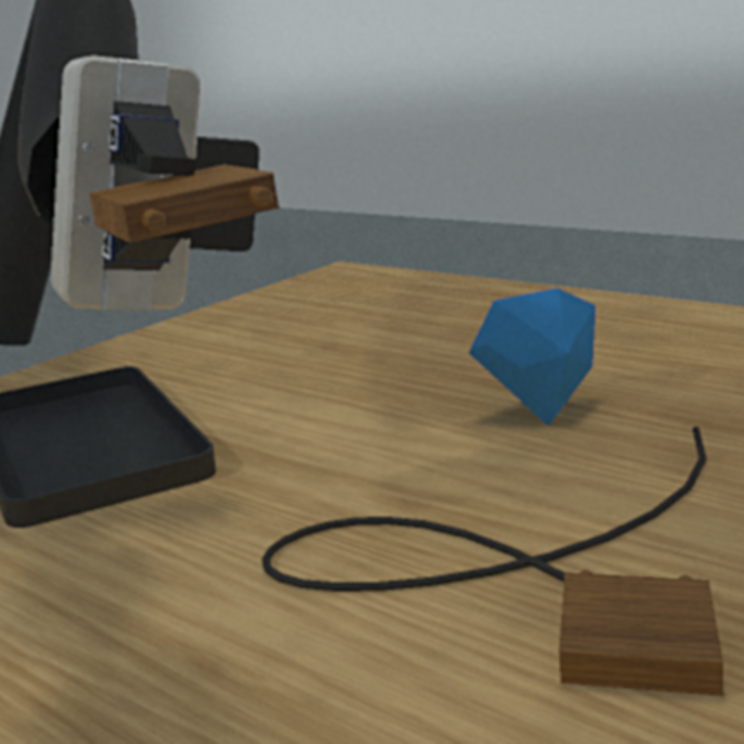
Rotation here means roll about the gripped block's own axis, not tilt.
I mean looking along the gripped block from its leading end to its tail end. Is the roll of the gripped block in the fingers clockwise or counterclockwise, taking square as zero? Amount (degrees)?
counterclockwise, 14.7°
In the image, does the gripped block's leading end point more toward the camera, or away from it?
toward
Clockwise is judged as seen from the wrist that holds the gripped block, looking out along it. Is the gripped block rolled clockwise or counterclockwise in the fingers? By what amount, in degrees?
clockwise, 14.7°
